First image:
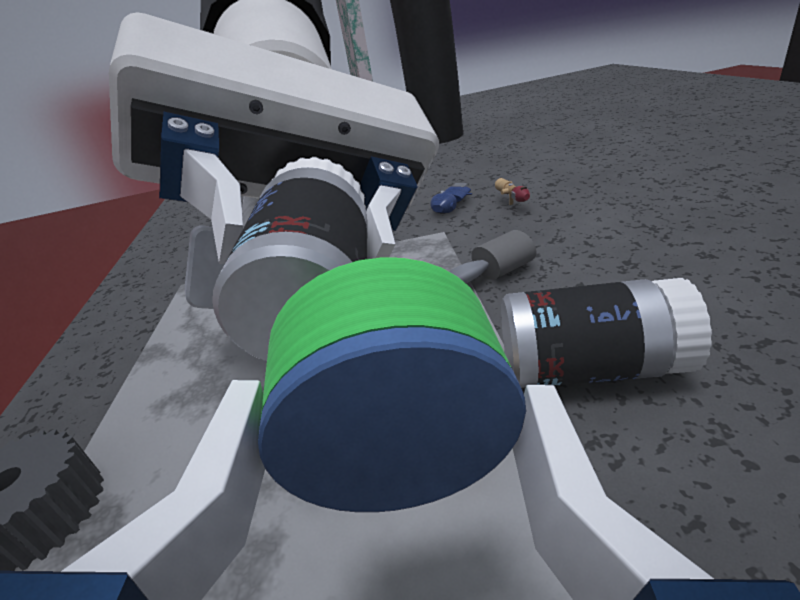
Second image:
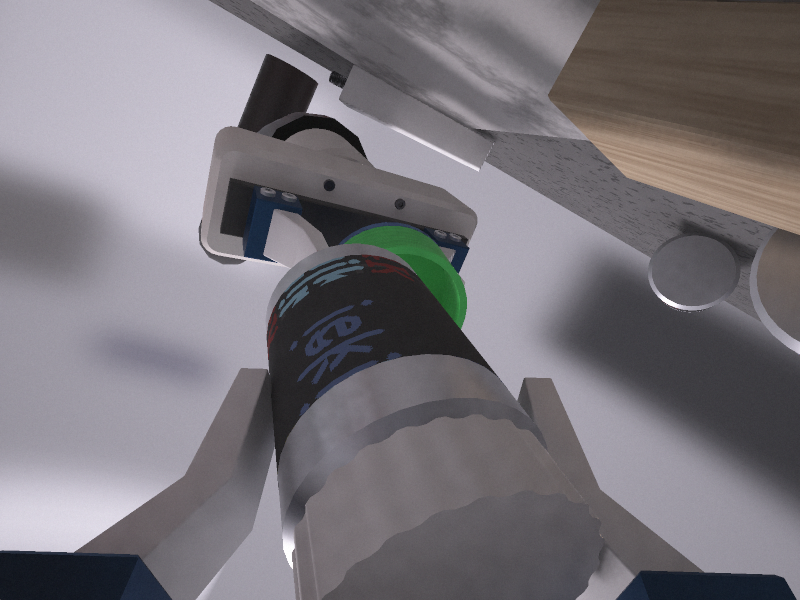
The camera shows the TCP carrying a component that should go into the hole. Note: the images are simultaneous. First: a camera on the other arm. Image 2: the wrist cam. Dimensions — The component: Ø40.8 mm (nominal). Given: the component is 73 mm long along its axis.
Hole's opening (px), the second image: [397, 314]
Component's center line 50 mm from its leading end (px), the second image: [407, 464]
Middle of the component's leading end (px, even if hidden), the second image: [348, 316]
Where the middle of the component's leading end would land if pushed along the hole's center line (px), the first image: [284, 388]
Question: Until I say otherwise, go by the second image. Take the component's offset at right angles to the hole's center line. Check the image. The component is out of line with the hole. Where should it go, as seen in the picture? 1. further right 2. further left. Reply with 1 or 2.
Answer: 1
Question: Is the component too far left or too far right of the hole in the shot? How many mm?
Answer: Left, 13.8 mm
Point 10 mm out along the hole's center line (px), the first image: [376, 320]
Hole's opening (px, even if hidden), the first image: [381, 350]
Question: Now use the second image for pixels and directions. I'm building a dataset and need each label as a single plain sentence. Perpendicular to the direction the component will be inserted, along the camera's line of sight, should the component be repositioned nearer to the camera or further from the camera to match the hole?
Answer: It should be repositioned further from the camera.
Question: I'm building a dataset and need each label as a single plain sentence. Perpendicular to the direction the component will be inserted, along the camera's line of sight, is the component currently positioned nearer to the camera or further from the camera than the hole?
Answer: It is positioned nearer to the camera.
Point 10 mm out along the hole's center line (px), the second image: [403, 330]
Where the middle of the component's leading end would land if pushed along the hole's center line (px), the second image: [341, 273]
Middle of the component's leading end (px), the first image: [289, 315]
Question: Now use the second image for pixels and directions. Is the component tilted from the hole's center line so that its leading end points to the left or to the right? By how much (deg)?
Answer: Left, 6°
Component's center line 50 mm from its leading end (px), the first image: [310, 231]
